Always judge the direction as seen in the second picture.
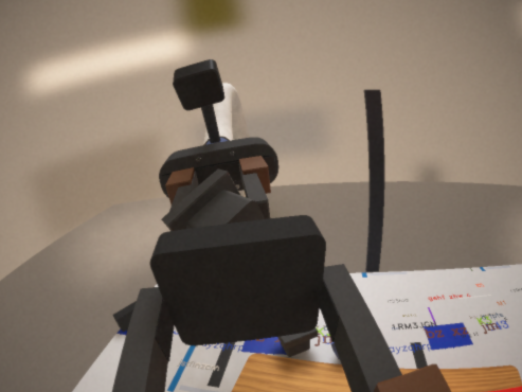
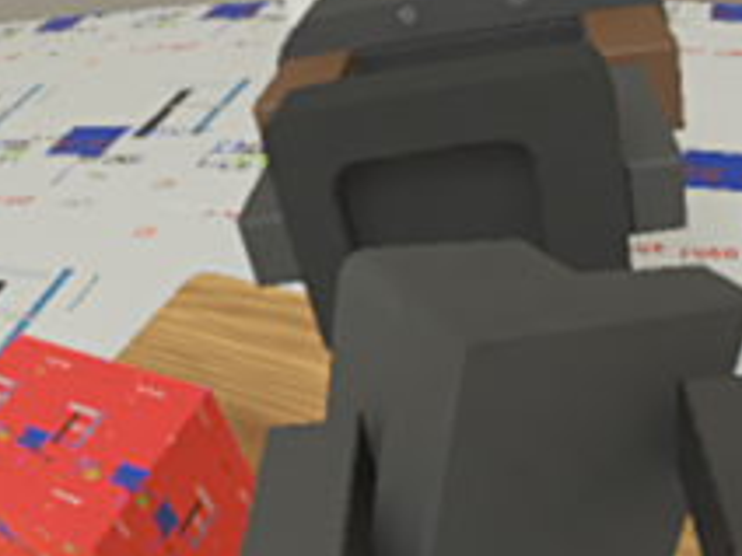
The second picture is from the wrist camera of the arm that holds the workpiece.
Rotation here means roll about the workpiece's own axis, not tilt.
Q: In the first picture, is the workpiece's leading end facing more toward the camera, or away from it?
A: toward
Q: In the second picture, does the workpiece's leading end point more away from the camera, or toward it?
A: away
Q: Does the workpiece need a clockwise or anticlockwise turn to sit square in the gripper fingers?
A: anticlockwise
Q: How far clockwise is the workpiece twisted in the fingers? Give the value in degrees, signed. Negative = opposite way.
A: 19.9
